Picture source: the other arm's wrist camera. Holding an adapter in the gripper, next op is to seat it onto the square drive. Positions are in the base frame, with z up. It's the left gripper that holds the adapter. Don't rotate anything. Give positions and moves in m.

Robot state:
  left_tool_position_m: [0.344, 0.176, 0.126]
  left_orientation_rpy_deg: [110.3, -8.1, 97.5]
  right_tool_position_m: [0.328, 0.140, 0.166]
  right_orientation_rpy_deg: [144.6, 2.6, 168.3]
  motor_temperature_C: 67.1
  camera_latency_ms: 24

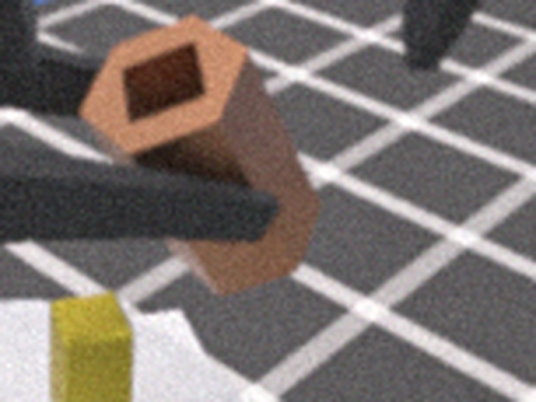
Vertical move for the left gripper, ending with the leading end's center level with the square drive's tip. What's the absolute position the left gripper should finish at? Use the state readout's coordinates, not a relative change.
[0.344, 0.176, 0.117]
